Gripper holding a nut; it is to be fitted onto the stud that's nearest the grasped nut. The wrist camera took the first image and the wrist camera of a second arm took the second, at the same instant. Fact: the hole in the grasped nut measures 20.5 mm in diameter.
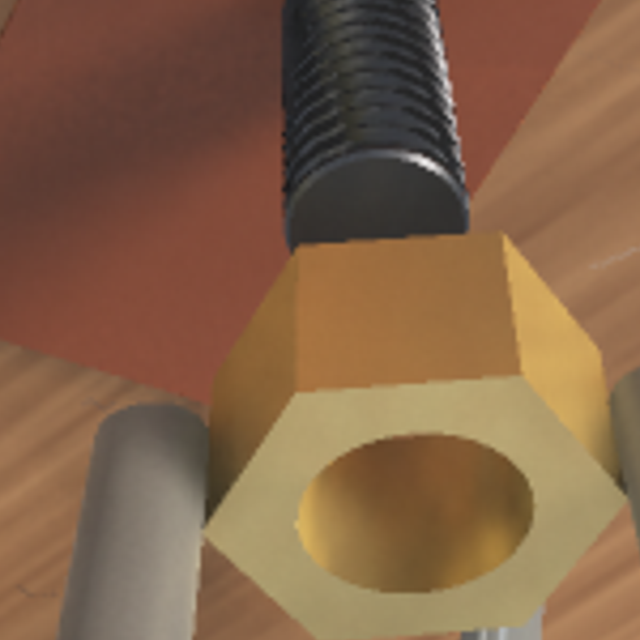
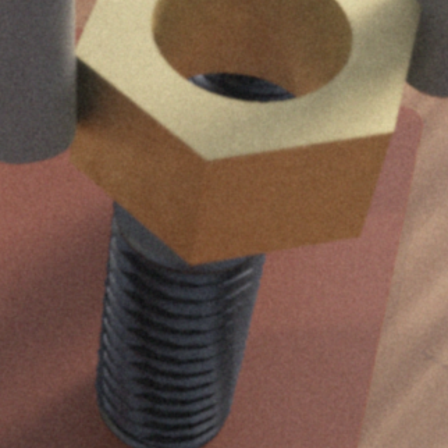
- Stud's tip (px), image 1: (377,228)
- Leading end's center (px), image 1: (406,362)
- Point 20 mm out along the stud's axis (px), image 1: (389,374)
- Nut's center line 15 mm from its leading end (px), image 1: (415,496)
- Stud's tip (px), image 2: (193,207)
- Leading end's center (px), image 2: (232,139)
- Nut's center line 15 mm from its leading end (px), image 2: (249,42)
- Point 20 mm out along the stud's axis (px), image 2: (212,87)
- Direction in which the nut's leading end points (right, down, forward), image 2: [-0.03, 0.62, 0.78]
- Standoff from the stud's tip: 15.2 mm
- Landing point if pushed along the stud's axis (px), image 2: (216,226)
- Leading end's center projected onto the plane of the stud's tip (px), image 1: (396,253)
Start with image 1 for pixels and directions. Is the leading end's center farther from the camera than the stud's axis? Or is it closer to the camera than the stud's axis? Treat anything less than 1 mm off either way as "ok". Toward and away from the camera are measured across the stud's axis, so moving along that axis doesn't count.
Farther
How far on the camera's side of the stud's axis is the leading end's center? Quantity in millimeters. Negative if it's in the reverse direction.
-3.6
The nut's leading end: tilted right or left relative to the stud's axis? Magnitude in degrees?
Right, 1 degree
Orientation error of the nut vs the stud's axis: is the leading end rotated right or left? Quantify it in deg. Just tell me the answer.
Right, 1 degree
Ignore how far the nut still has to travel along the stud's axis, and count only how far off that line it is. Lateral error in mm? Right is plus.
1.8 mm
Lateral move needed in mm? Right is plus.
-1.8 mm
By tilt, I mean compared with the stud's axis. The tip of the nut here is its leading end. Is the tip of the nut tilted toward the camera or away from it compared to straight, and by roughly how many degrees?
Toward the camera, 2°
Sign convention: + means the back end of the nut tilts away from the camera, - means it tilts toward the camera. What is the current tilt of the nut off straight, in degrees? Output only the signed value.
+2
